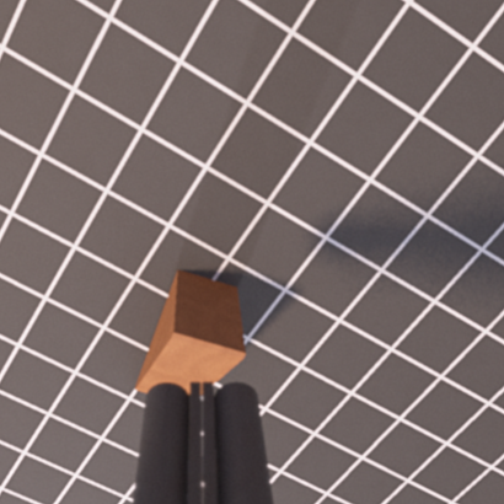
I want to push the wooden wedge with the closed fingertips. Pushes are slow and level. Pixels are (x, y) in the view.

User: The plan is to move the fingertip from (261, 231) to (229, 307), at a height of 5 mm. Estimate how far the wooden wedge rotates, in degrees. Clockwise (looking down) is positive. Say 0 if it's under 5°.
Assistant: 10
